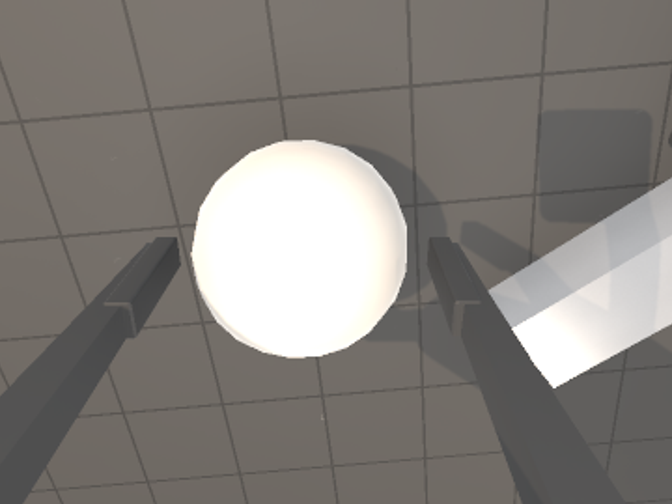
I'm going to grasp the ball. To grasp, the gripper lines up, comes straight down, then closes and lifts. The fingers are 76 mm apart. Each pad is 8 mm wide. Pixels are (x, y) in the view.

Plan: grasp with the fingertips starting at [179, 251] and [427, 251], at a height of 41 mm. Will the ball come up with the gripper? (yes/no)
yes
